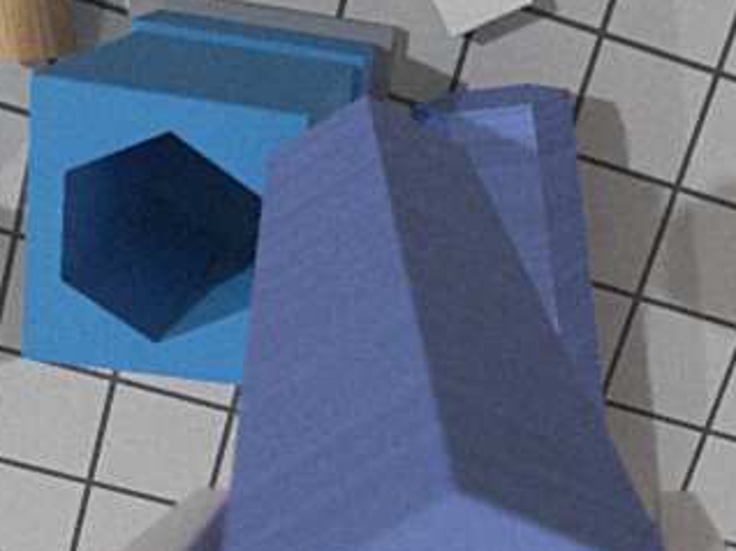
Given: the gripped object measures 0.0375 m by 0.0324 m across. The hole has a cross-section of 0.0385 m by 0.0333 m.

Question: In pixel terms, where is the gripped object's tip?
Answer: (371, 204)
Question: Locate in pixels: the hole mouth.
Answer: (162, 240)
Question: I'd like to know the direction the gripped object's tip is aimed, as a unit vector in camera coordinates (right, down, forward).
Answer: [-0.22, -0.35, 0.91]
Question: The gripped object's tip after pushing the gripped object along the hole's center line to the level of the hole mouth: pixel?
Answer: (373, 199)
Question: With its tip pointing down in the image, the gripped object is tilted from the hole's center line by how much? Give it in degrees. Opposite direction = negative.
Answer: -2.5
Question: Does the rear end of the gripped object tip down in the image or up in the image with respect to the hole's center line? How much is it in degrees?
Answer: 2.5° down
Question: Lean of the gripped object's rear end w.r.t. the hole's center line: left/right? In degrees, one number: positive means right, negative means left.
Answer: +7.7
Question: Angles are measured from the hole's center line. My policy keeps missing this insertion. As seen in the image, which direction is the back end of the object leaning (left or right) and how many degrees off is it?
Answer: Right, 7.7 degrees
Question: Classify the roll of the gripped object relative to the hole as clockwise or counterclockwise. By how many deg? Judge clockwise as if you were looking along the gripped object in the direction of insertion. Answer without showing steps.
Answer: 8.8° counterclockwise
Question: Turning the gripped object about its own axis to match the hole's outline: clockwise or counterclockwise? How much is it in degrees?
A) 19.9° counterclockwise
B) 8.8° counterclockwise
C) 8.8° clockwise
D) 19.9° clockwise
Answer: C
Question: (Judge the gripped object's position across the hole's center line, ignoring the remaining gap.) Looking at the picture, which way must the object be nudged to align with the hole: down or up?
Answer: Down
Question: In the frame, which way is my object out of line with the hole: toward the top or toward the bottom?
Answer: top
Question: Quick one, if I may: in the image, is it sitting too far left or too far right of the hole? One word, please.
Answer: right
